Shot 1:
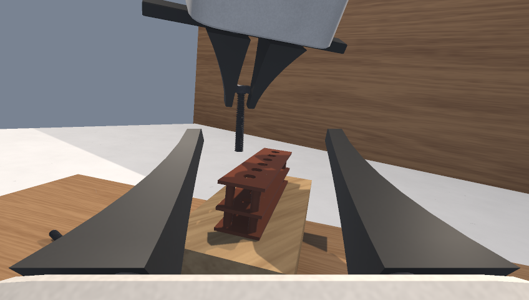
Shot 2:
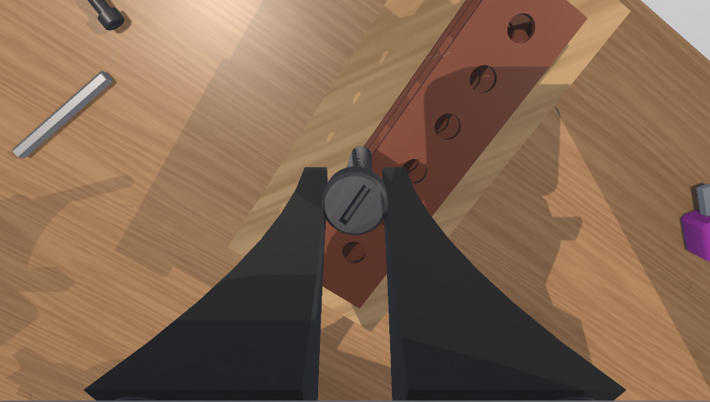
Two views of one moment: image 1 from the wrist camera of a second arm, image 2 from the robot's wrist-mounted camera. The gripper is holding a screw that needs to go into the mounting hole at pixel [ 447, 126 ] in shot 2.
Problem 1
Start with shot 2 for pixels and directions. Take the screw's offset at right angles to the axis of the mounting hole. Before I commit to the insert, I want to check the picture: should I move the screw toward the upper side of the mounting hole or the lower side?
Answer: Move it toward the upper side in the picture.
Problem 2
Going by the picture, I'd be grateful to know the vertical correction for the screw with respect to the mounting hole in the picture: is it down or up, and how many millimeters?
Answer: Up, 6.9 mm
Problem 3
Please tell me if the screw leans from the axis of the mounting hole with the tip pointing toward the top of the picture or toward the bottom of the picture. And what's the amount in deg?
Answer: 0°
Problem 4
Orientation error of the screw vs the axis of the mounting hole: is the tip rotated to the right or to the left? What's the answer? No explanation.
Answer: right
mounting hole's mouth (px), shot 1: (267, 159)
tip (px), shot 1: (238, 151)
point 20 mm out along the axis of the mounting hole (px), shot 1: (270, 132)
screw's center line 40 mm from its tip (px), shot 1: (241, 90)
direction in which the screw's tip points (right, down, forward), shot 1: [-0.06, 0.98, 0.21]
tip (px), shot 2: (361, 156)
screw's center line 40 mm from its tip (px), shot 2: (355, 199)
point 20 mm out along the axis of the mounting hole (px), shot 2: (466, 137)
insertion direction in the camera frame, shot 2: [-0.01, -0.30, 0.95]
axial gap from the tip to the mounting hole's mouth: 7.4 mm
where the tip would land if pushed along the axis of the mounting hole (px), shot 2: (360, 151)
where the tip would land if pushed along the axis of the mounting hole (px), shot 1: (237, 161)
